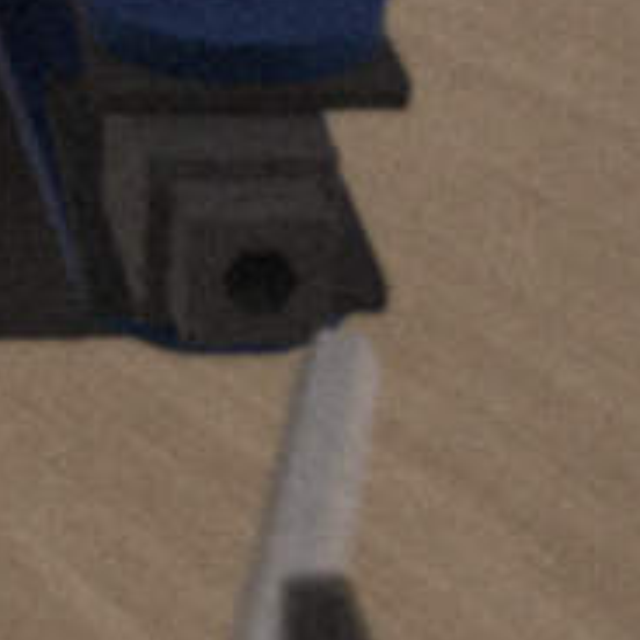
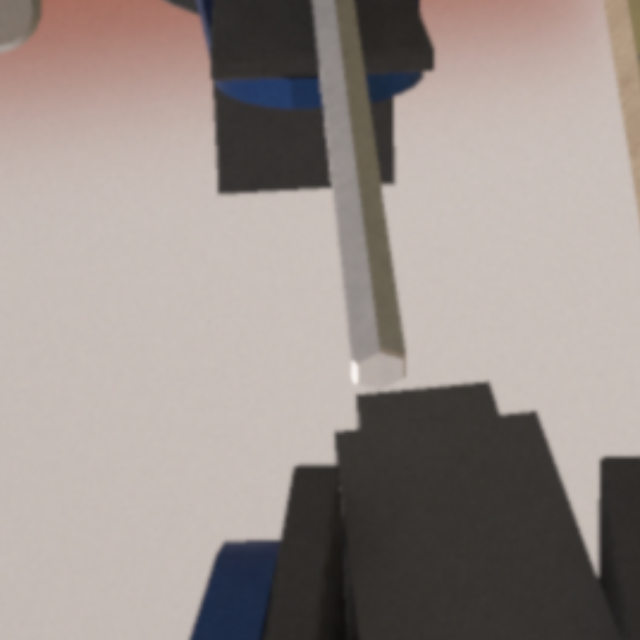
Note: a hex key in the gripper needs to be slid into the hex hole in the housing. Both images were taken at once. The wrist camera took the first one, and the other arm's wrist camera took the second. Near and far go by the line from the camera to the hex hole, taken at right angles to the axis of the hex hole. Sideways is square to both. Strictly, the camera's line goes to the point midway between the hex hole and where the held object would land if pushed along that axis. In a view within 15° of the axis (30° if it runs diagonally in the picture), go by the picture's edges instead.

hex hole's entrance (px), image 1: [259, 283]
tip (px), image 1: [340, 361]
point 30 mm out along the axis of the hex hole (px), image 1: [393, 588]
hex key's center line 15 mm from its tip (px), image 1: [308, 516]
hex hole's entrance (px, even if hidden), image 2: [424, 451]
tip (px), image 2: [379, 371]
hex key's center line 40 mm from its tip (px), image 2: [334, 18]
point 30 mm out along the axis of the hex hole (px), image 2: [375, 229]
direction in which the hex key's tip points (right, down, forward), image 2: [0.17, 0.56, -0.81]
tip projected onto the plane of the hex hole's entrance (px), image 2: [400, 480]
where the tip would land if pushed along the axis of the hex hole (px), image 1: [290, 258]
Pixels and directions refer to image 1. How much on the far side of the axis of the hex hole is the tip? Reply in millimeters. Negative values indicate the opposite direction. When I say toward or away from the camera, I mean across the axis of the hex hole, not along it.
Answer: -0.6
